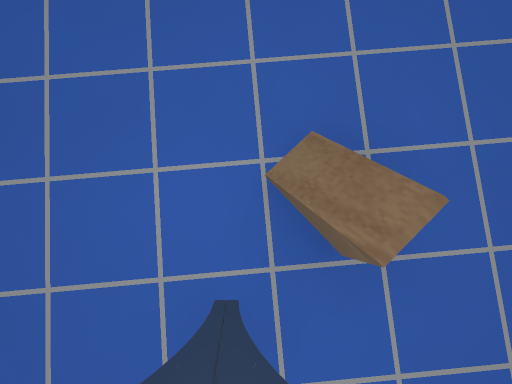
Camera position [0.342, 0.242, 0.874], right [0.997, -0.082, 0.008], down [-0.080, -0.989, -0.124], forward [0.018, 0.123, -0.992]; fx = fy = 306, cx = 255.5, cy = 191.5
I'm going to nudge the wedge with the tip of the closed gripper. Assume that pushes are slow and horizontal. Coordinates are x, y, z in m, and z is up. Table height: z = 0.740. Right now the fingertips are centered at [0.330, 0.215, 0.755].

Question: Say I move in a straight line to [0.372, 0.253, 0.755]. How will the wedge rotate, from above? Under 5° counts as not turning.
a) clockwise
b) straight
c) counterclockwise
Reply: a
